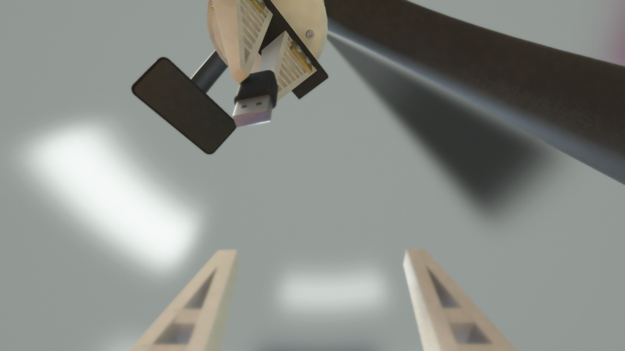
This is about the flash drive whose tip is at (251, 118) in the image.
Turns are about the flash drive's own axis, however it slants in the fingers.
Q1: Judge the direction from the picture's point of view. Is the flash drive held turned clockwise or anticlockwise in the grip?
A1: clockwise

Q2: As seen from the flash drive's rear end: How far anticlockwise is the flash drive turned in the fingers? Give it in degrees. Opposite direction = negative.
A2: 27

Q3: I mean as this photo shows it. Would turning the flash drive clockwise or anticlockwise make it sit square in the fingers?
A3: anticlockwise
